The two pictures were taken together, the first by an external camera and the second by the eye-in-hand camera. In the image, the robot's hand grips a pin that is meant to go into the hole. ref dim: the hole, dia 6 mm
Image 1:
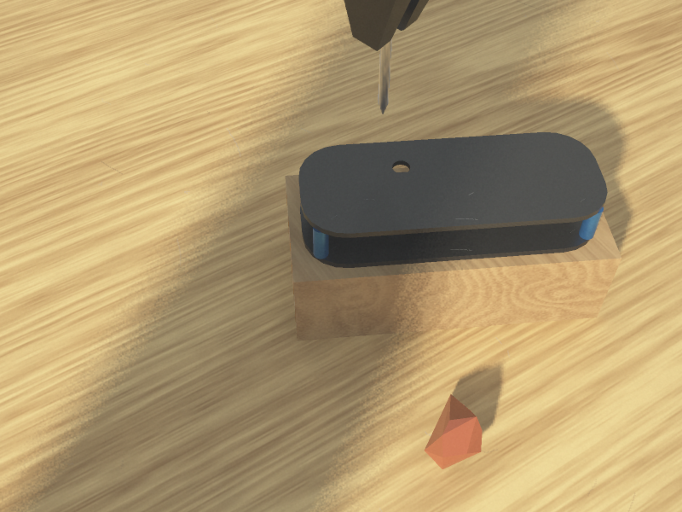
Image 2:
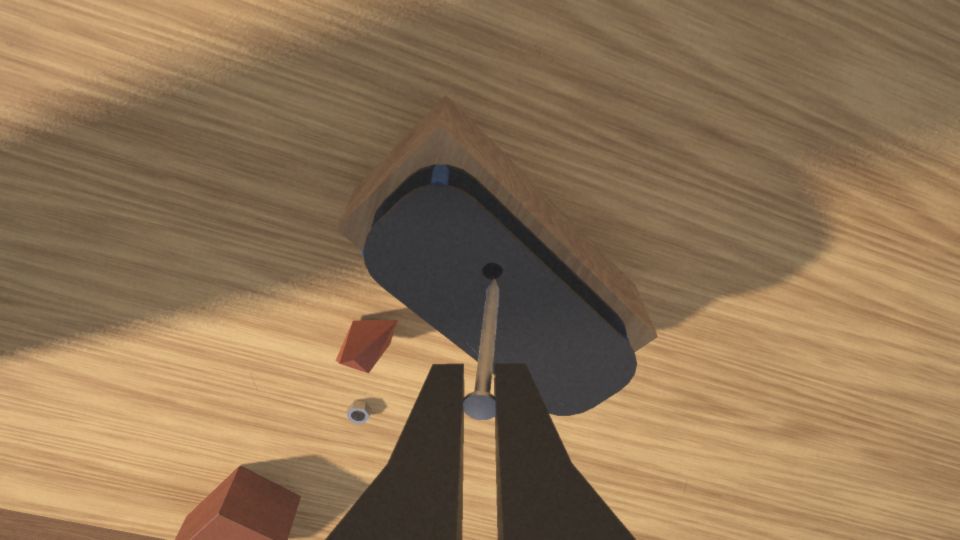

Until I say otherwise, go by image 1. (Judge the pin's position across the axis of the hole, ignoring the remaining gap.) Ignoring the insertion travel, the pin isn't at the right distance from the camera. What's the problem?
It's too far from the camera.
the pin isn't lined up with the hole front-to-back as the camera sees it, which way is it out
back, away from the camera
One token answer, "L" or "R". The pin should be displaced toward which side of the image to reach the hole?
R
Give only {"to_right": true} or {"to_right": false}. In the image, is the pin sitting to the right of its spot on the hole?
{"to_right": false}
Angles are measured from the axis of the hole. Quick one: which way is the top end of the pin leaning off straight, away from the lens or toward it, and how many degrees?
Toward the lens, 5.7°
